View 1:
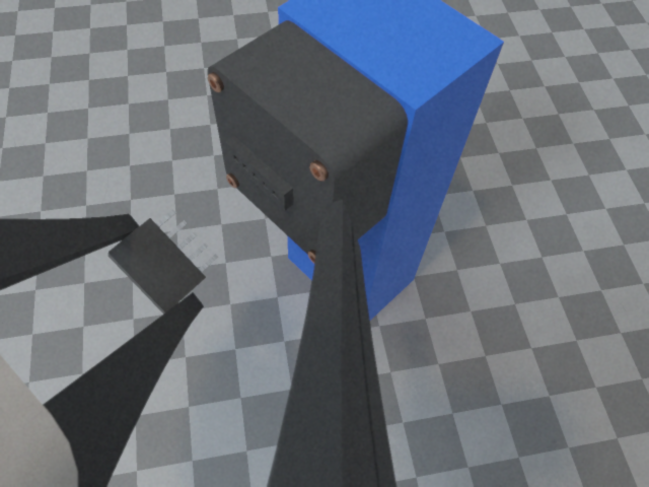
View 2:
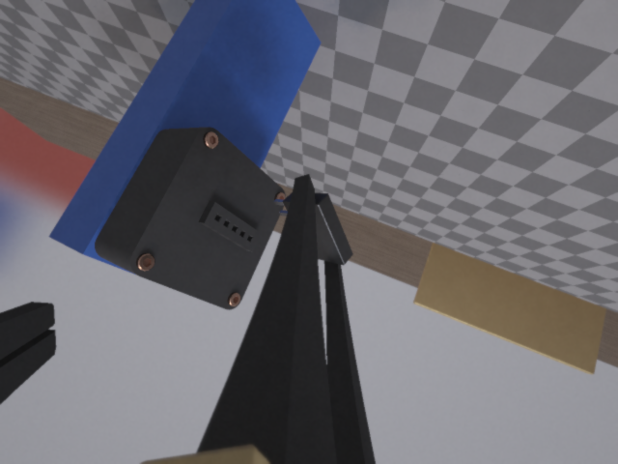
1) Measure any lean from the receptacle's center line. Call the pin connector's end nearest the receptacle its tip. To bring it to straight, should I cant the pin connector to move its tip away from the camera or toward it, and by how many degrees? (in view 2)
Tip toward the camera, 5°

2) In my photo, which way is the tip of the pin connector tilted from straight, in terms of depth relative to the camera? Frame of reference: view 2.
Away from the camera

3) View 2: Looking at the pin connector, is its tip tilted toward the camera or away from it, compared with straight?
away

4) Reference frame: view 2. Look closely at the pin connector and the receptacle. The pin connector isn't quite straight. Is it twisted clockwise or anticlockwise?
clockwise

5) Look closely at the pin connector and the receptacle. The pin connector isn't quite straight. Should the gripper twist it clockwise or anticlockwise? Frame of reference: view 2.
anticlockwise

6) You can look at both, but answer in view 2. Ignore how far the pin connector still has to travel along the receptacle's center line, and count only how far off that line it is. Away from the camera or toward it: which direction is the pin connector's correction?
Toward the camera.

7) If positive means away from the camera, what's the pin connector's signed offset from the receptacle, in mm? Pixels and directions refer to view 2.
+1.5 mm

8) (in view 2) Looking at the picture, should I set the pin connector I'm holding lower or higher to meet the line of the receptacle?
lower

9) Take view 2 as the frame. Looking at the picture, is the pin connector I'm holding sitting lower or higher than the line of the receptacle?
higher

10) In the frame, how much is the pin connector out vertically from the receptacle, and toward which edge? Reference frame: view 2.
6.5 mm, toward the top edge
